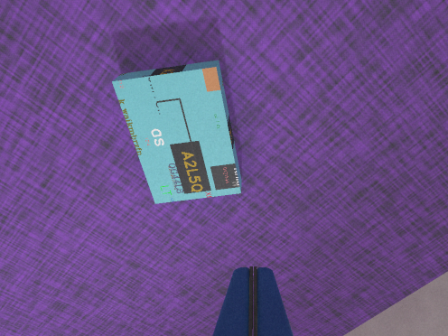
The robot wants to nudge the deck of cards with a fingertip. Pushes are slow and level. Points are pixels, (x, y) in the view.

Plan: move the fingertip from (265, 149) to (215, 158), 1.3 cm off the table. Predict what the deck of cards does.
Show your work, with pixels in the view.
In the view, it goes mostly left.
The center of mass is at (184, 137).
The push's line passes below the center of mass.
Pushing left, below the center of mass, turns it clockwise.
Answer: It slides, and turns clockwise by about 15° (seen from above).
